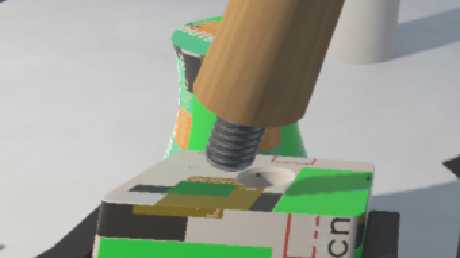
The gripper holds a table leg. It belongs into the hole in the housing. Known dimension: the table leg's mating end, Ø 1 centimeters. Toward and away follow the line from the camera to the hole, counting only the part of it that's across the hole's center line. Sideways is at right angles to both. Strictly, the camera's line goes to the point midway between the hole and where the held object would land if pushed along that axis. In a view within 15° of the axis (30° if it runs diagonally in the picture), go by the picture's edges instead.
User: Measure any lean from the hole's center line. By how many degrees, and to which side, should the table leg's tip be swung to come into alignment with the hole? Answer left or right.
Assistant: 12 degrees, right
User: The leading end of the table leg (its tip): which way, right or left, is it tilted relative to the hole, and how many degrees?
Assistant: Left, 12°
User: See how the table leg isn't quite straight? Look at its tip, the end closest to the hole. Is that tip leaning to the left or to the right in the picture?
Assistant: Left
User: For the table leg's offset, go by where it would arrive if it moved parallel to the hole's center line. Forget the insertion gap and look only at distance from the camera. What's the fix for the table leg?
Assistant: Move it away from the camera.
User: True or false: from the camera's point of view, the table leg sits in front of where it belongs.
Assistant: True
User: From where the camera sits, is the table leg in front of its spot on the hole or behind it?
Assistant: in front
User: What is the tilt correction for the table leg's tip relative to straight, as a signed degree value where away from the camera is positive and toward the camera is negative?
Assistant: -17°
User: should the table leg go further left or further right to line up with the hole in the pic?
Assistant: further right
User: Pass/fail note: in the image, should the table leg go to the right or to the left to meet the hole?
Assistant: To the right
